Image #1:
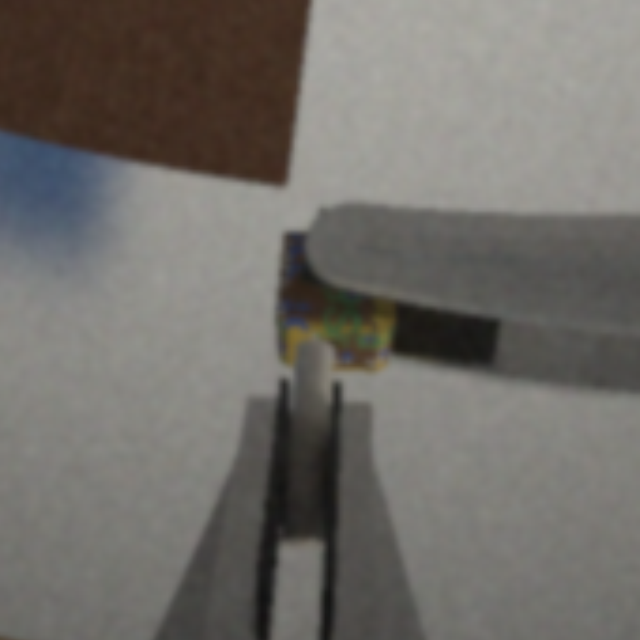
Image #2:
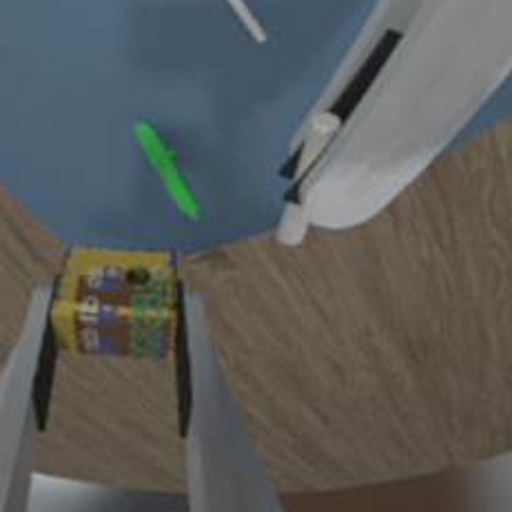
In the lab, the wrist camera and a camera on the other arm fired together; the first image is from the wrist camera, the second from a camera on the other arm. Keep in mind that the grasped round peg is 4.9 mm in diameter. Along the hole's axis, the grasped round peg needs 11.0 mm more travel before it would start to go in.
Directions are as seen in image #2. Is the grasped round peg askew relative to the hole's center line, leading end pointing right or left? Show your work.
Leading end at (289, 236)
20 mm back along its center line: (314, 162)
If it were straight, that would be at (308, 161)
The difference has a component of 5.6 px right
At about 6.03 px/mm, that's 5.6 / 6.03 = 0.9 mm
Its back end leans asin(0.9 / 20) = 3° that way, so its leading end points left
Final answer: left

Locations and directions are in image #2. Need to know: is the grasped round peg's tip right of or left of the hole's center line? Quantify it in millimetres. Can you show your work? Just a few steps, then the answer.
Leading end at (289, 236), hole at (138, 274)
Gap along the axis ≈ 11.0 mm
Pushed straight in, it lands at (280, 269)
Its miss has a component of 140.2 px right
Scale that way ≈ 5.28 px/mm
Offset = 140.2 / 5.28 = 26.6 mm
Final answer: 26.6 mm right

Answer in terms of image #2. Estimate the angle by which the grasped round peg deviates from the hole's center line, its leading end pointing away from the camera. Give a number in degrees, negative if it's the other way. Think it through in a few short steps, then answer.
Leading end at (289, 236)
20 mm back along its center line: (314, 162)
If it were straight, that would be at (308, 161)
The difference has a component of 0.5 px towards the camera
At about 3.96 px/mm, that's 0.5 / 3.96 = 0.1 mm
Its back end leans asin(0.1 / 20) = 0° that way
Final answer: 0
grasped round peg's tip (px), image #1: (314, 345)
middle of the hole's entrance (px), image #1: (326, 344)
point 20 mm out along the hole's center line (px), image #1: (318, 455)
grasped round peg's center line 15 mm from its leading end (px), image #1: (308, 444)
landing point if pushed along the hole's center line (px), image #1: (319, 275)

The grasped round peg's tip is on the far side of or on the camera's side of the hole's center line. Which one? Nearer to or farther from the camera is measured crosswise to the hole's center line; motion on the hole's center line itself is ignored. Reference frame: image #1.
camera's side

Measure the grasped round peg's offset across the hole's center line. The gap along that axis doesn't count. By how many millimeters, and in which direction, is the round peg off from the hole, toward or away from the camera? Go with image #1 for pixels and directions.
27.0 mm toward the camera

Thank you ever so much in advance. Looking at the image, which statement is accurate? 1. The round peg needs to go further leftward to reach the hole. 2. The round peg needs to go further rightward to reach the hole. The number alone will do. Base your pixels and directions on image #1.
2
